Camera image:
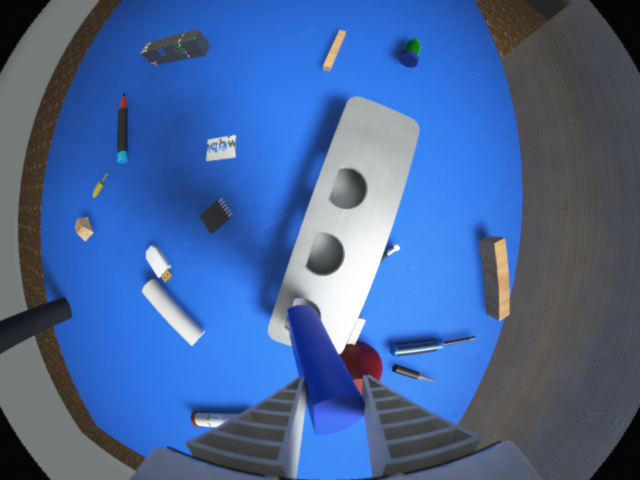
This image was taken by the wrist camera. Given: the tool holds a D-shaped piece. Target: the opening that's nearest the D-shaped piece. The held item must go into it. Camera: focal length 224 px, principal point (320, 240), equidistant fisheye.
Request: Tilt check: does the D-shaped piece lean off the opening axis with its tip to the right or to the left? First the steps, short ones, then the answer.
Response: Tip at (299, 322)
50 mm back along its center line: (313, 363)
If it were straight, that would be at (295, 357)
The difference has a component of 19.4 px to the right
At about 1.68 px/mm, that's 19.4 / 1.68 = 11.5 mm
Its tail end leans asin(11.5 / 50) = 13° that way, so its tip points to the left
=> left
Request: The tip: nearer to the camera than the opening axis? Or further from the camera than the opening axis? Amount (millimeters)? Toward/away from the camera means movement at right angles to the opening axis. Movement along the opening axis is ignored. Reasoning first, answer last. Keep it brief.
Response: Tip at (299, 322), opening at (300, 316)
Gap along the axis ≈ 14.5 mm
Pushed straight in, it lands at (300, 315)
Its miss has a component of 1.6 px nearer to the camera
Scale that way ≈ 1.05 px/mm
Offset = 1.6 / 1.05 = 1.5 mm
=> nearer, 1.5 mm
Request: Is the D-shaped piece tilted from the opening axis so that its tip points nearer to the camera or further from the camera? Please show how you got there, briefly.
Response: Tip at (299, 322)
50 mm back along its center line: (313, 363)
If it were straight, that would be at (295, 357)
The difference has a component of 4.5 px further from the camera
At about 1.31 px/mm, that's 4.5 / 1.31 = 3.4 mm
Its tail end leans asin(3.4 / 50) = 4° that way, so its tip points nearer to the camera
=> nearer
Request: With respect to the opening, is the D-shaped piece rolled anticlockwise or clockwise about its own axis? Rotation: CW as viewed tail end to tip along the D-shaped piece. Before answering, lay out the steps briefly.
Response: Across its tip, its midline runs from (284, 324) to (315, 320)
Matched to the opening, that would run from (284, 319) to (314, 325)
So it's rolled about 21° anticlockwise
=> anticlockwise
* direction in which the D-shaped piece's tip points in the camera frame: [-0.24, -0.17, 0.95]
